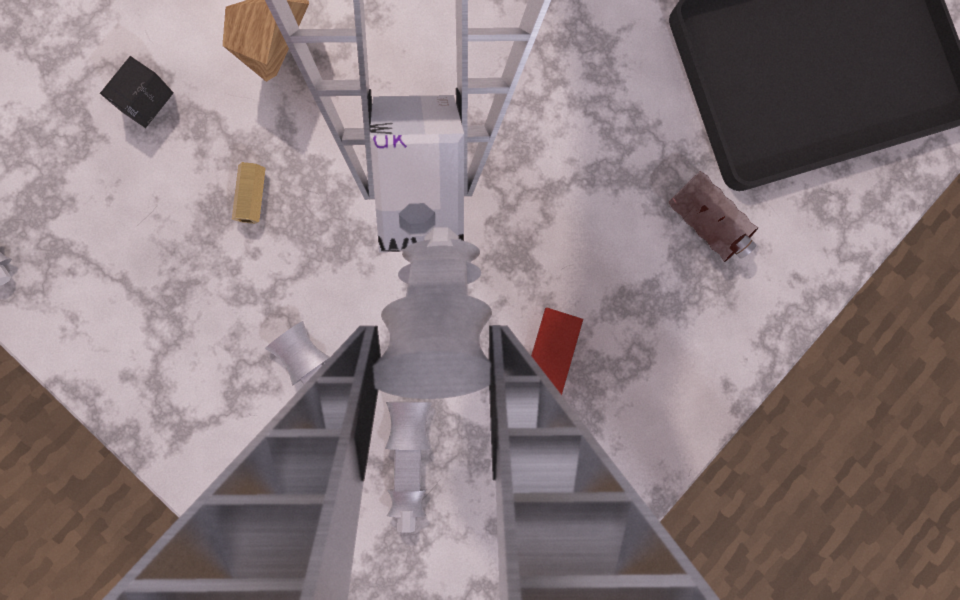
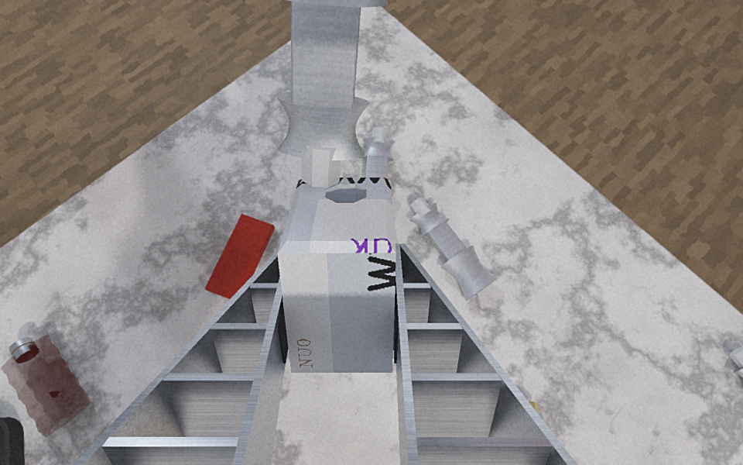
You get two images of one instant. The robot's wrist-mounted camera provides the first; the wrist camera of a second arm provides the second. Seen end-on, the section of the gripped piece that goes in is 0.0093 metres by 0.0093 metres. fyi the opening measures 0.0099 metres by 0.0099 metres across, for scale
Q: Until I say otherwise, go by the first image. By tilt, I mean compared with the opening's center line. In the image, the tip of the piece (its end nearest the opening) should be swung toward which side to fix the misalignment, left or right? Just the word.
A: left

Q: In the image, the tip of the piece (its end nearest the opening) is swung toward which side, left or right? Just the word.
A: right

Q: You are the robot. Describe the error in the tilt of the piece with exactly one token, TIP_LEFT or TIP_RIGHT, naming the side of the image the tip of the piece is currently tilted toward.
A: TIP_RIGHT

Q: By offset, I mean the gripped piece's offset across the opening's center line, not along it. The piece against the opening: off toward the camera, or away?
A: away

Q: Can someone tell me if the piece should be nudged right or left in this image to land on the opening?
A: It should be nudged left.

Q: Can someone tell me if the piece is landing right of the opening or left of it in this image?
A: It's landing right of it.

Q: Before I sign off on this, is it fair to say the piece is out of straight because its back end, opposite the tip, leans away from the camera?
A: No
